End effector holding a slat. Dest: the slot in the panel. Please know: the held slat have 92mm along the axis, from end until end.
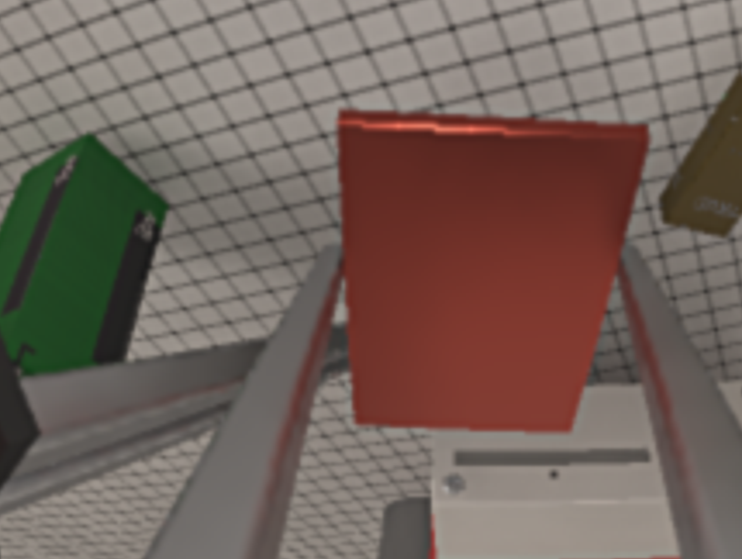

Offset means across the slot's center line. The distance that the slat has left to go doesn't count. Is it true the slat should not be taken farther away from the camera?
No

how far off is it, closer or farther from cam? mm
closer, 7.8 mm

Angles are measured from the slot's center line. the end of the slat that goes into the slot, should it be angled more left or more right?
right

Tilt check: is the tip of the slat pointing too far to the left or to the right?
left

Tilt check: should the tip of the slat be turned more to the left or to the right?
right

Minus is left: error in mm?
-22.2 mm
